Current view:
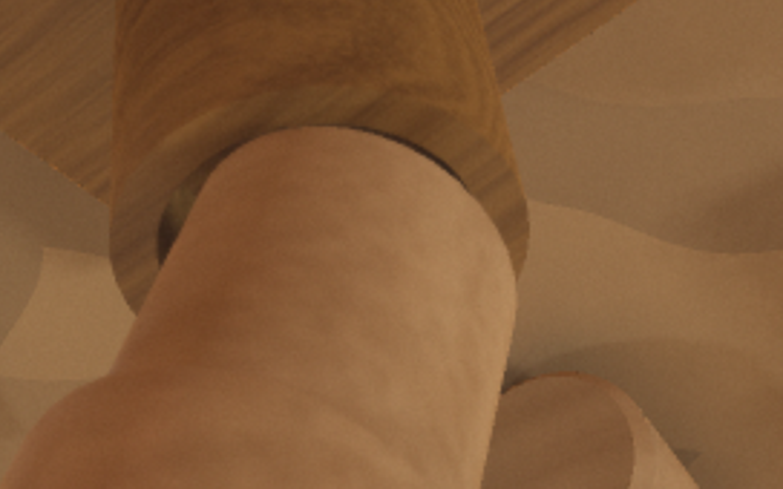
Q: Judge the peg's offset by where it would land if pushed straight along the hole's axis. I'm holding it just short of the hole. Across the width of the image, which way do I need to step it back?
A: To the left.

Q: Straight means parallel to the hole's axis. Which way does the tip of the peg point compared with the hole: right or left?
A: Right

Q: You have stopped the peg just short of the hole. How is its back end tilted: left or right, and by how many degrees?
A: Left, 17°

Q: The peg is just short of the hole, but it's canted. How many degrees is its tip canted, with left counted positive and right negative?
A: -17°

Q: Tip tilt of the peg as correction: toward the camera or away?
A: As correction, the tip should be tilted 12° toward the camera.

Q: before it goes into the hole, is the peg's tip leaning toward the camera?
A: no

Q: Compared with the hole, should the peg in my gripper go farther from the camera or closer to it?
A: It should go farther from the camera.

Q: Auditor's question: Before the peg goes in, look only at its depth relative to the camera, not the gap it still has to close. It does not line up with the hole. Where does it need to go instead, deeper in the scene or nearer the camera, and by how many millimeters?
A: Deeper in the scene, 3 mm
